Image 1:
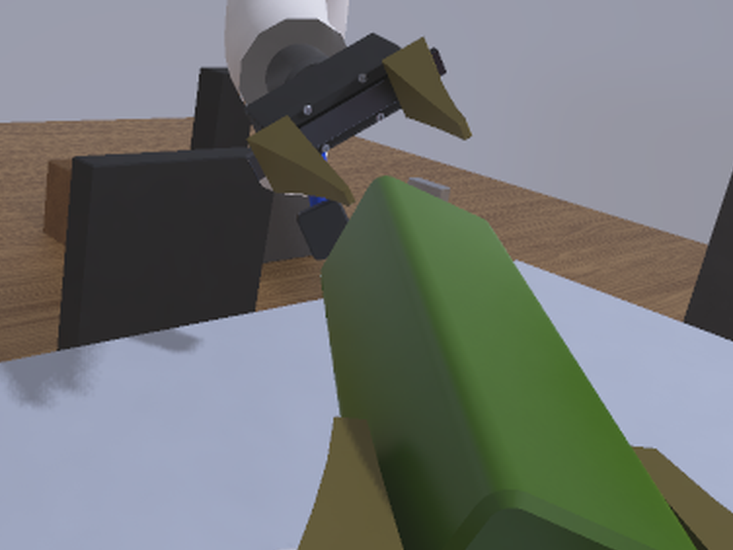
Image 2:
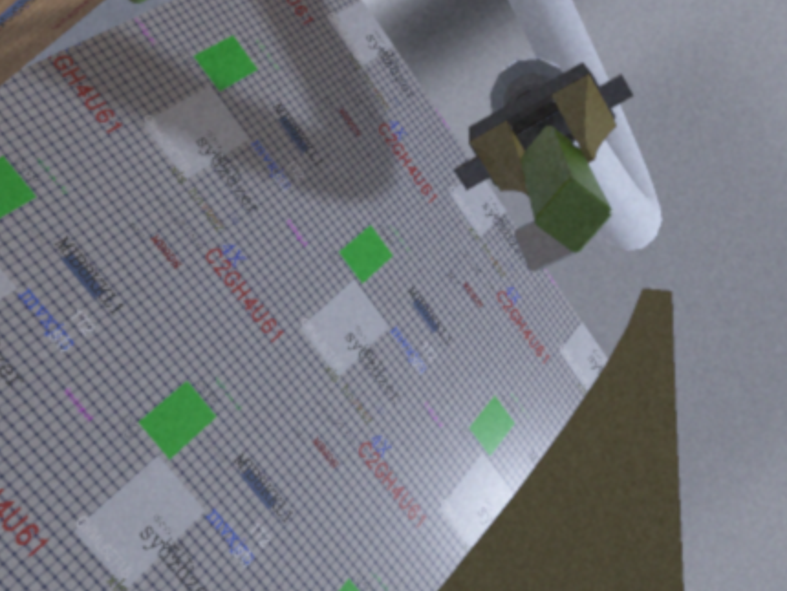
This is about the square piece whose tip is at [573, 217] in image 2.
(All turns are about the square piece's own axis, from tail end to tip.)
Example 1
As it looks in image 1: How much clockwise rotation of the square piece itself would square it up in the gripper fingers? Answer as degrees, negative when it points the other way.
-21.0
